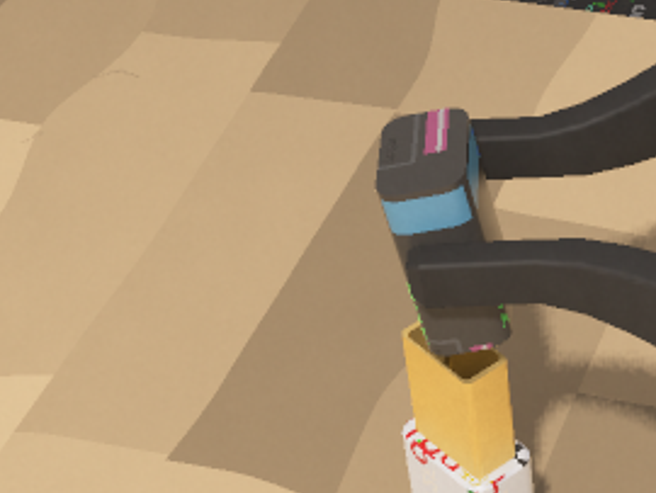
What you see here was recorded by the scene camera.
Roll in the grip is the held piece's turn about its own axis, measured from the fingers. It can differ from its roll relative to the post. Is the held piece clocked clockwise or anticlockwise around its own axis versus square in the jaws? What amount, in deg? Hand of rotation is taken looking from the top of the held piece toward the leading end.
Anticlockwise, 3°

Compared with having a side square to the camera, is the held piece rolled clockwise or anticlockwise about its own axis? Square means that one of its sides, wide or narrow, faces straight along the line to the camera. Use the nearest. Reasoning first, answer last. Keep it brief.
Across its leading end, its midline runs from (430,317) to (513,303)
Square to the camera, that would run from (430,322) to (512,298)
So it's rolled about 11° clockwise
Final answer: Clockwise

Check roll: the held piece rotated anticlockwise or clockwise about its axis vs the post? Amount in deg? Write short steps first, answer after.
Across its leading end, its midline runs from (430,317) to (513,303)
Matched to the post, that would run from (438,332) to (503,288)
So it's rolled about 40° clockwise
Final answer: Clockwise, 40°

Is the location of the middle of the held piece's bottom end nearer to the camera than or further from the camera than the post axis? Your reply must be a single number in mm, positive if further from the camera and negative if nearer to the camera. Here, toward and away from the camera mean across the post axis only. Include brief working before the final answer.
Leading end at (471,310), post at (453,346)
Gap along the axis ≈ 6.0 mm
Pushed straight on, it lands at (475,339)
Its miss has a component of 4.0 px further from the camera
Scale that way ≈ 4.44 px/mm
Offset = 4.0 / 4.44 = 0.9 mm
Final answer: 0.9

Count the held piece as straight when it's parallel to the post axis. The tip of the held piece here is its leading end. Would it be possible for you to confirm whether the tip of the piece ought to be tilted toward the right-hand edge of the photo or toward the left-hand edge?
It ought to be tilted toward the left-hand edge.

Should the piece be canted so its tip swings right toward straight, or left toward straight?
Left

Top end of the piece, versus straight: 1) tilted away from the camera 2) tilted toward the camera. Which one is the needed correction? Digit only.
2
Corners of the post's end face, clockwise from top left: (398,332), (440,307), (509,359), (467,386)
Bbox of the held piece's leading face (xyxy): [428, 266, 513, 357]
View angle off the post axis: 47°
